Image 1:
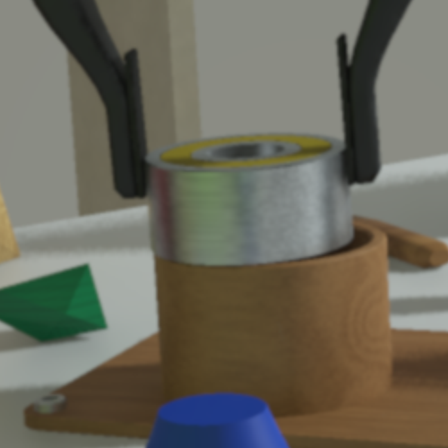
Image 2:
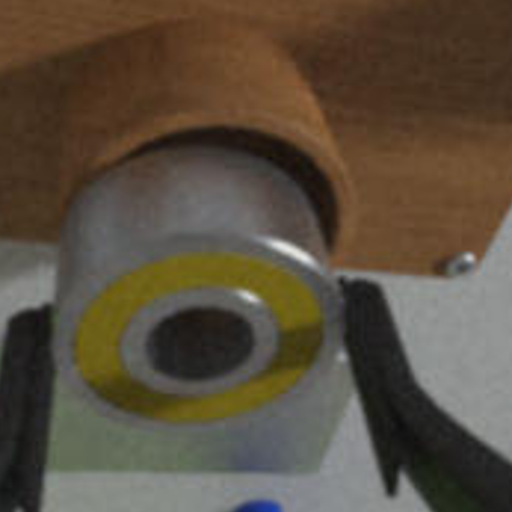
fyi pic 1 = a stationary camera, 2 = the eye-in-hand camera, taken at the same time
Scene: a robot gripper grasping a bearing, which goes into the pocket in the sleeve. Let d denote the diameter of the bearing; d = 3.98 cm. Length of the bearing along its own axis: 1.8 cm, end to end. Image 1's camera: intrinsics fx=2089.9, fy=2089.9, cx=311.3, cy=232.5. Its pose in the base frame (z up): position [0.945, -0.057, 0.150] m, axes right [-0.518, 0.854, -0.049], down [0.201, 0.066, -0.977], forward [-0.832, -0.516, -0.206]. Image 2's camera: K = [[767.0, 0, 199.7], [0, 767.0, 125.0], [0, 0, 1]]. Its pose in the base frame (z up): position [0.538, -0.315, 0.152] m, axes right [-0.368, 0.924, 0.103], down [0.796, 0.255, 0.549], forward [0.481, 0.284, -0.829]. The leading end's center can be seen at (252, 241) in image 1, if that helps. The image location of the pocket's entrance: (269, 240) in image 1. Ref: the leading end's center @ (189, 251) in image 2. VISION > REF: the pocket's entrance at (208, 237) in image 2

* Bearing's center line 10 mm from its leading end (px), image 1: (248, 191)
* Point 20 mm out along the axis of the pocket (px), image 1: (264, 140)
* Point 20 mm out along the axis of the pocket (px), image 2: (226, 340)
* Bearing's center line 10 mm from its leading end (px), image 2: (194, 300)
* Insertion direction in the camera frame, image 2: [-0.10, -0.55, 0.83]
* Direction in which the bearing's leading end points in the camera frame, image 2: [-0.09, -0.56, 0.82]
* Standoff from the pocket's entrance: 0.5 mm
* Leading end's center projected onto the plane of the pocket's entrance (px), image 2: (188, 249)
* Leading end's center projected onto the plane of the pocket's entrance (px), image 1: (252, 243)
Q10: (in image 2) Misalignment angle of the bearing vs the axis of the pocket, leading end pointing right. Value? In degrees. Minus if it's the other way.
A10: +0.7
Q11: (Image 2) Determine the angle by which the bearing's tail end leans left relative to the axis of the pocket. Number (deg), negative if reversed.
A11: +0.7
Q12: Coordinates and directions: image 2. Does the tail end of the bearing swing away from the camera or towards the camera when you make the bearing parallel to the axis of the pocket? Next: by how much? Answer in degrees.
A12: 0.6° towards
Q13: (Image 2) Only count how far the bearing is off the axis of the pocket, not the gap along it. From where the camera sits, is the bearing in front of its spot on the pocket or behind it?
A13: behind
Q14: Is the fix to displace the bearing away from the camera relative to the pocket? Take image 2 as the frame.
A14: No
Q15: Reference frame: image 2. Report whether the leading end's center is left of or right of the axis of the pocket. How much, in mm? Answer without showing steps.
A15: 3.3 mm left
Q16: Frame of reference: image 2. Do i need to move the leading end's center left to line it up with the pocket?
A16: No
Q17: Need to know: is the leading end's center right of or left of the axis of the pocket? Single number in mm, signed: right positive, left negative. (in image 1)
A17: -3.5
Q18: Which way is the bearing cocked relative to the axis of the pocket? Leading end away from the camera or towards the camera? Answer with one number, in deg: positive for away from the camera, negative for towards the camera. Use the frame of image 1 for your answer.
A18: +0.5
